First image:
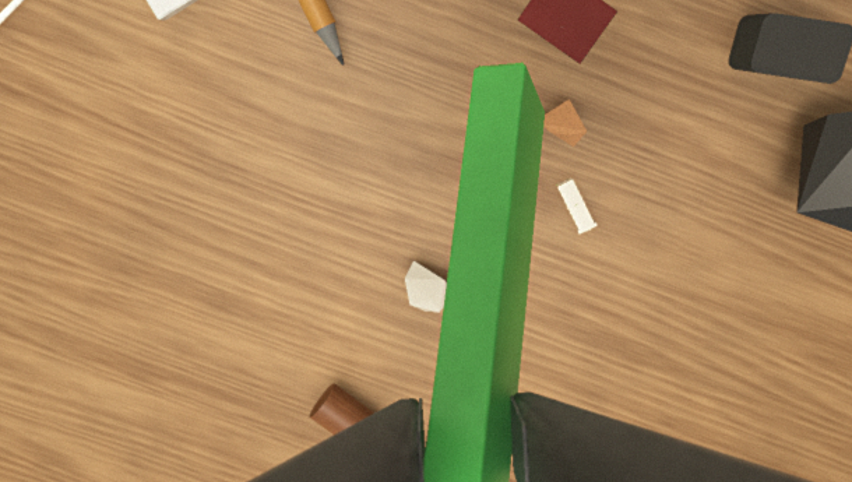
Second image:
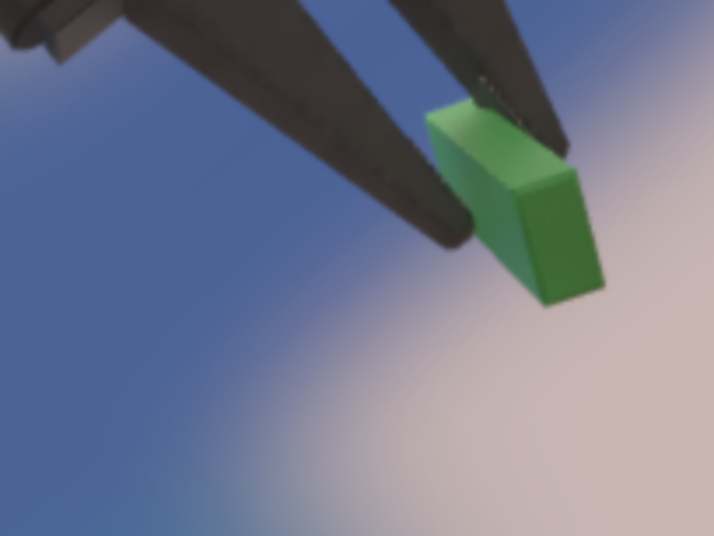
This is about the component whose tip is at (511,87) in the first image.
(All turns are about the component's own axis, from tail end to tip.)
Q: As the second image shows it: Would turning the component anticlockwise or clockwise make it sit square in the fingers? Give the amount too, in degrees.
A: anticlockwise, 18.4°

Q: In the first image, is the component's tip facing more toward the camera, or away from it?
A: away

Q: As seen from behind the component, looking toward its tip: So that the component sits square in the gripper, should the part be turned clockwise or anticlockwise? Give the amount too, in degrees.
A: clockwise, 18.4°
